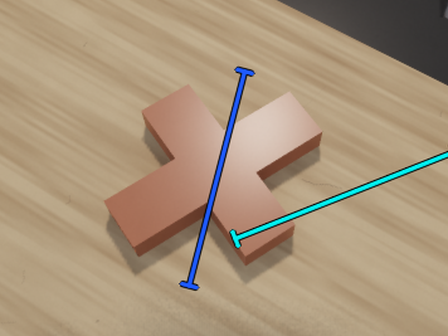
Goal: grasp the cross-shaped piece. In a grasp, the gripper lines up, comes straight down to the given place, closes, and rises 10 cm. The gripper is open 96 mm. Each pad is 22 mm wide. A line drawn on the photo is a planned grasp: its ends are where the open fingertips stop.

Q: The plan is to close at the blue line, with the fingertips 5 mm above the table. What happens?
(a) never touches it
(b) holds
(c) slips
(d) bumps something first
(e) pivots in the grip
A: b
